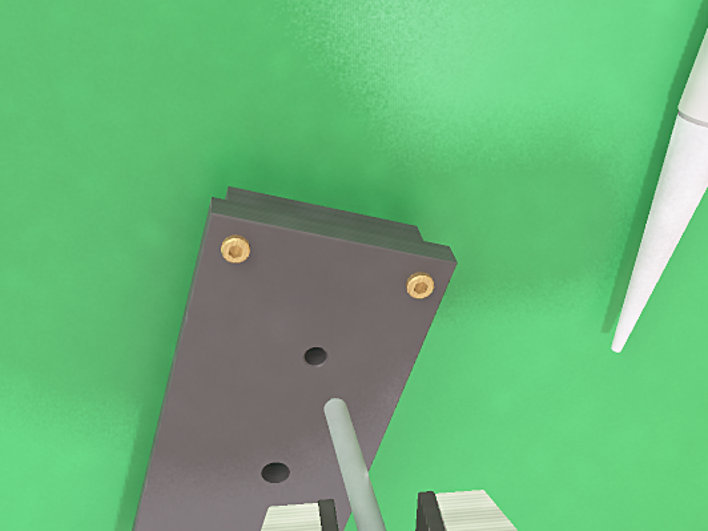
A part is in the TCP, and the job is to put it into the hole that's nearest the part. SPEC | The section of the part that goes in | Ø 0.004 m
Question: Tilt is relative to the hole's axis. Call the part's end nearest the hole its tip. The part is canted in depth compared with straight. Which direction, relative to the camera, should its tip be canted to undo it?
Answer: Toward the camera

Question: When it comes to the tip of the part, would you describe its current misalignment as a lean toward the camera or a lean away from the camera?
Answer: Away

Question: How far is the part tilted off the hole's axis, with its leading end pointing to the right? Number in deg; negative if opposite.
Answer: -4

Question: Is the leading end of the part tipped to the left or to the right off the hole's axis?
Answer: left

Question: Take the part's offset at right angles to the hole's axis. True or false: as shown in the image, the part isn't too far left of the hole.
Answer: True

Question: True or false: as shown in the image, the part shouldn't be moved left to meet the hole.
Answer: False
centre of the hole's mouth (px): [315, 357]
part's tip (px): [332, 399]
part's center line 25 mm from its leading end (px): [362, 498]
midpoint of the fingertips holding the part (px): [374, 525]
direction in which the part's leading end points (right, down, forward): [-0.13, -0.46, 0.88]
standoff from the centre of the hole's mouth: 12 mm
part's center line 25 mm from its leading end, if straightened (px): [351, 506]
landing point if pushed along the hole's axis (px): [325, 357]
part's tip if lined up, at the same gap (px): [322, 399]
